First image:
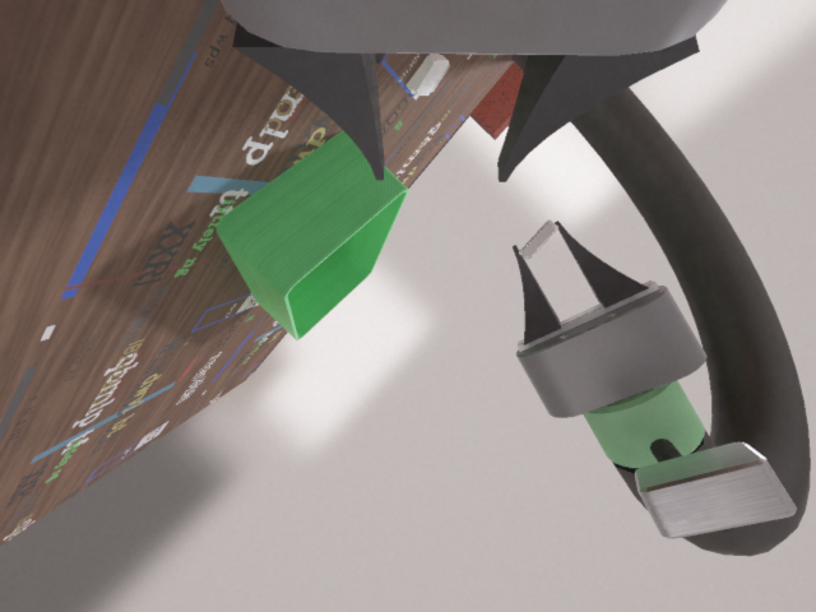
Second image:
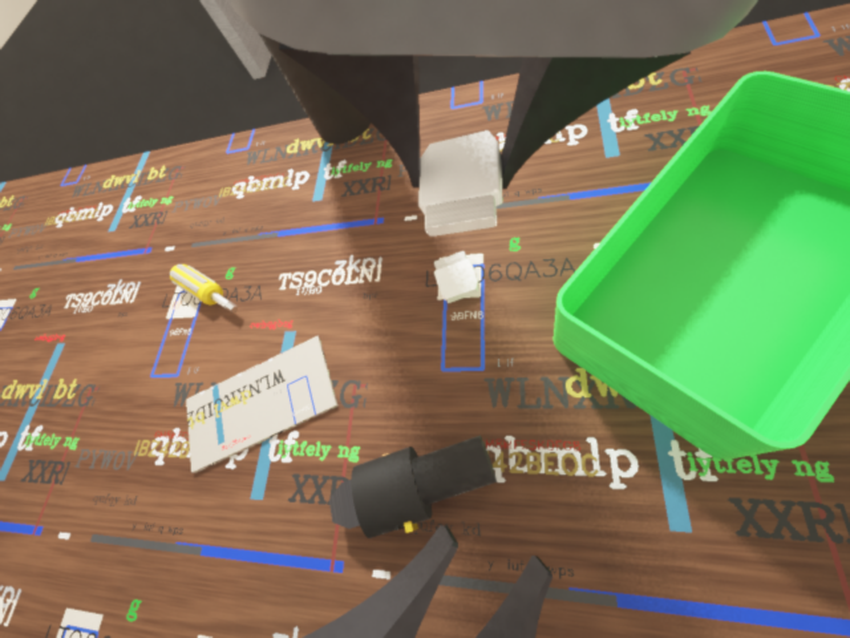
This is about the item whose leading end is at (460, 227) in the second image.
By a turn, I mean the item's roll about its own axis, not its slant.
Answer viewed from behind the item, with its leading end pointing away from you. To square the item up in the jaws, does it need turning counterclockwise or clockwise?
Counterclockwise
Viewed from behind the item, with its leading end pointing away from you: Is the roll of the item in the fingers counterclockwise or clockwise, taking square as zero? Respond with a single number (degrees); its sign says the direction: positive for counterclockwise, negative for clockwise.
-19
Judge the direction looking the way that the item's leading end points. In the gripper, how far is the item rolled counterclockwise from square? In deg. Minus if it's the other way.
-19
